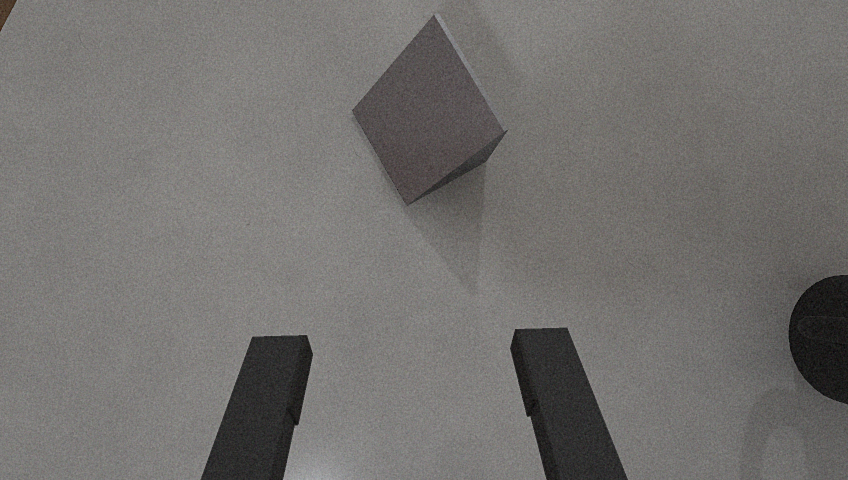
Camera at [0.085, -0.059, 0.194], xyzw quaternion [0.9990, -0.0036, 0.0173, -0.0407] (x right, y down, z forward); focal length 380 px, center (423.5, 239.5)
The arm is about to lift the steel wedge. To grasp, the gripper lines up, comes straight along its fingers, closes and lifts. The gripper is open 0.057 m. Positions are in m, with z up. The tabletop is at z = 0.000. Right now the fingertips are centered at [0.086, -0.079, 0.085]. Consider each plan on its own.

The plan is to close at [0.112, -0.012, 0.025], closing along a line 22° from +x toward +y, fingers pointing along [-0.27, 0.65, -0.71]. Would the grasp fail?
Yes

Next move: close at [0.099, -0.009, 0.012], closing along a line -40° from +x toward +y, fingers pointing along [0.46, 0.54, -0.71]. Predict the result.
A finger hits the steel wedge on the way in.
